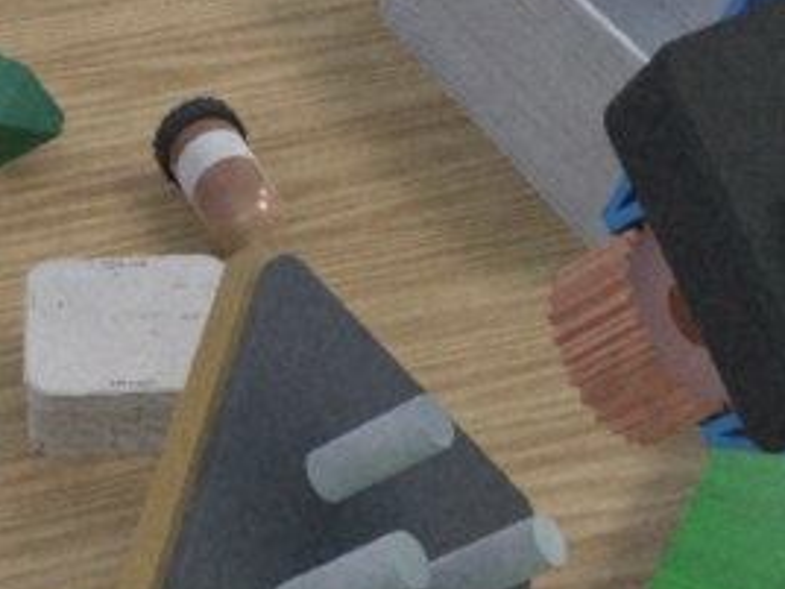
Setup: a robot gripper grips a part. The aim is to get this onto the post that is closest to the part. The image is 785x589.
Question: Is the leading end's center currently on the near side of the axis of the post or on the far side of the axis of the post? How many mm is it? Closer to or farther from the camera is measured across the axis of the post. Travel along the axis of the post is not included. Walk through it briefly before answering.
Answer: Leading end at (611, 354), post at (435, 420)
Gap along the axis ≈ 41.3 mm
Pushed straight on, it lands at (445, 437)
Its miss has a component of 0.6 px to the far side
Scale that way ≈ 2.24 px/mm
Offset = 0.6 / 2.24 = 0.3 mm
Answer: 0.3 mm to the far side

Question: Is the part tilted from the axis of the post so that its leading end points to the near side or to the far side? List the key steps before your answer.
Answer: If it were straight, the part would be seen about 68° from end-on
It's seen about 62° from end-on
Its rear end leans 68 - 62 = 6° to the near side, so its leading end points to the far side
Answer: Far side

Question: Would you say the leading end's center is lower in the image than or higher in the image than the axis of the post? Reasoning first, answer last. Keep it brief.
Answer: Leading end at (611, 354), post at (435, 420)
Gap along the axis ≈ 41.3 mm
Pushed straight on, it lands at (445, 437)
Its miss has a component of 19.7 px toward the bottom of the picture
Scale that way ≈ 4.67 px/mm
Offset = 19.7 / 4.67 = 4.2 mm
Answer: Lower

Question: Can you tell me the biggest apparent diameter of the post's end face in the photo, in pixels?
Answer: 58

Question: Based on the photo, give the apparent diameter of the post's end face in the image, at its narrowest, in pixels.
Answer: 28

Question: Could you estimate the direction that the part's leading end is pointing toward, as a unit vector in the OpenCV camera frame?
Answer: [-0.63, 0.33, 0.70]

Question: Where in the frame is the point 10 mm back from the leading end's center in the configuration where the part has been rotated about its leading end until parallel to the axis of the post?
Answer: (655, 332)
